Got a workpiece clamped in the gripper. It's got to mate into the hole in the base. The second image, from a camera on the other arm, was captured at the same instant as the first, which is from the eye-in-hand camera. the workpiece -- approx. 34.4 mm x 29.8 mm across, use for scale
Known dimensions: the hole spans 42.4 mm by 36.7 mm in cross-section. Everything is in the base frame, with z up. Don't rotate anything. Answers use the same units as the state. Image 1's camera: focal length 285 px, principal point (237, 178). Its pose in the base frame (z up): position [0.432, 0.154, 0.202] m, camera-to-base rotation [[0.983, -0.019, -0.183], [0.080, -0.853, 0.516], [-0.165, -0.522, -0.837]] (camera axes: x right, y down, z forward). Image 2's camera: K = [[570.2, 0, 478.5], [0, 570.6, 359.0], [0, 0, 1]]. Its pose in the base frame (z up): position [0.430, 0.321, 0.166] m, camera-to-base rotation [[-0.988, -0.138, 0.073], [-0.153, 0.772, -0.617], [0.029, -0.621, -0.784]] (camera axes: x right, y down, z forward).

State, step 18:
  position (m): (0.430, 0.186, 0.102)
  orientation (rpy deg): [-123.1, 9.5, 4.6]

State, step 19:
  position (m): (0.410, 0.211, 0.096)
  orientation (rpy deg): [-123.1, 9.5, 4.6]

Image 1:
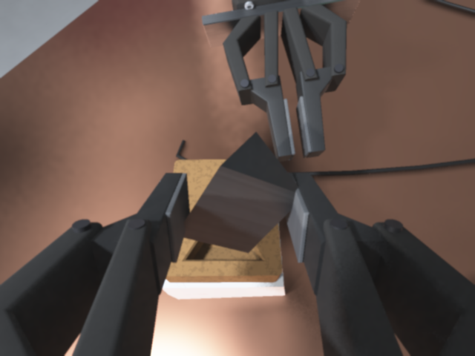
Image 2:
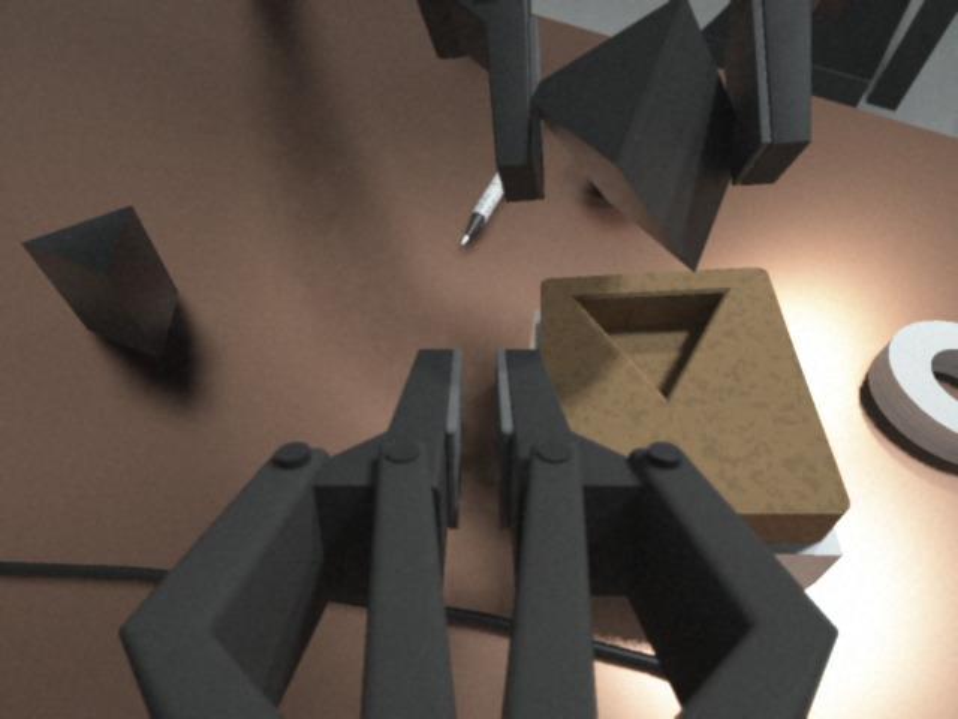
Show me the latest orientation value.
[-123.1, 9.5, 4.6]
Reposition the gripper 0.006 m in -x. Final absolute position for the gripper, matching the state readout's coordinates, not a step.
(0.404, 0.211, 0.096)
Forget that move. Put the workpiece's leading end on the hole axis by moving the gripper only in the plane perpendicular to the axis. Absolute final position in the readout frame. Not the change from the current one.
(0.413, 0.218, 0.095)
